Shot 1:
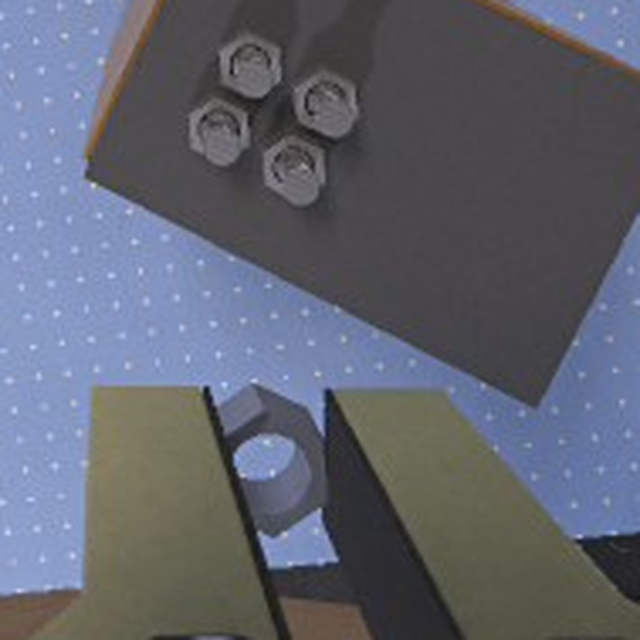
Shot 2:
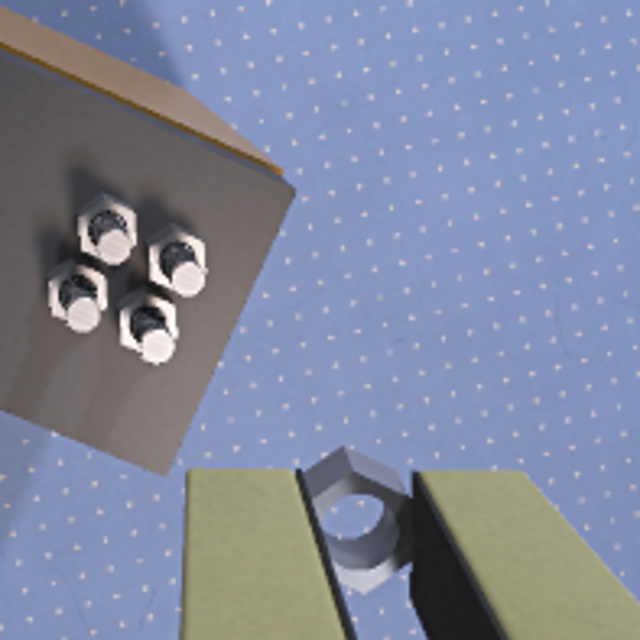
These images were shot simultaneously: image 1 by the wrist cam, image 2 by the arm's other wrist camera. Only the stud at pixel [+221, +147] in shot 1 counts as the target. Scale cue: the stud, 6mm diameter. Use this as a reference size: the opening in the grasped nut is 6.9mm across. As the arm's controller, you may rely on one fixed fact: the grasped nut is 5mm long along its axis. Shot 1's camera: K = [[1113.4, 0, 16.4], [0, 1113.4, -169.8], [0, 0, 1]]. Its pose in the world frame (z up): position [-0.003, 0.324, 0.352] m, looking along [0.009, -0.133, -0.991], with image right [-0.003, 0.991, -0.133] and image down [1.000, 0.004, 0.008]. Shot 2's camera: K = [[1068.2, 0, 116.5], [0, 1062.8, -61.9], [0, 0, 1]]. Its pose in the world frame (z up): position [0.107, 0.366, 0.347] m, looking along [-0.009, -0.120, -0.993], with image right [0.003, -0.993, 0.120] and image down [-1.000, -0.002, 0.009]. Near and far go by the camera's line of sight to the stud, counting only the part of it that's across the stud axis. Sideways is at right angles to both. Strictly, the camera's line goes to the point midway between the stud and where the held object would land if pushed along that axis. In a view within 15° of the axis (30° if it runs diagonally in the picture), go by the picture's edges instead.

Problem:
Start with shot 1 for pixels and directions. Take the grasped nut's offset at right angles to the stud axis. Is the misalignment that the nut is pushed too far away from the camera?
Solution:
Yes

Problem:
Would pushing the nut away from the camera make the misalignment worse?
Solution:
Yes

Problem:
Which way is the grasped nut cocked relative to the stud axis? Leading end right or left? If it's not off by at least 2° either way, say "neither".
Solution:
left

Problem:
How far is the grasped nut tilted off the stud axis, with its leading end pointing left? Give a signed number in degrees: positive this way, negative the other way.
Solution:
7

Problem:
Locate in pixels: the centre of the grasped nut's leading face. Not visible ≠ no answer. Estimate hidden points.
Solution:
[256, 441]

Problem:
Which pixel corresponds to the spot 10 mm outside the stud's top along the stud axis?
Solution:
[225, 167]

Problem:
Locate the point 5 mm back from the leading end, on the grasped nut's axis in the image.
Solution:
[269, 473]

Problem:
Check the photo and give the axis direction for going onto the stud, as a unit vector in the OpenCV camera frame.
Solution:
[0.13, -0.01, 0.99]

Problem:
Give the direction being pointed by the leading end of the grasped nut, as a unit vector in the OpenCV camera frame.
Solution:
[0.01, -0.01, 1.00]

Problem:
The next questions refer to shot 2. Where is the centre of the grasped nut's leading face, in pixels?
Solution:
[347, 502]

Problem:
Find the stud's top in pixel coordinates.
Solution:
[188, 279]

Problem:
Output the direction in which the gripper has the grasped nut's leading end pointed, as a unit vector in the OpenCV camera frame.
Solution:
[0.01, -0.01, 1.00]

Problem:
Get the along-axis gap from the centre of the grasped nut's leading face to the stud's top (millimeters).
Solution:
76.8 mm

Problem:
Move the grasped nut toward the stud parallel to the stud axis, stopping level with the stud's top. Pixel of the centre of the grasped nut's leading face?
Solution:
[191, 254]

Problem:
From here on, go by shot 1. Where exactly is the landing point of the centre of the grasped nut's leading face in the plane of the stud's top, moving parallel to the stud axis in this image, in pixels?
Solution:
[217, 173]
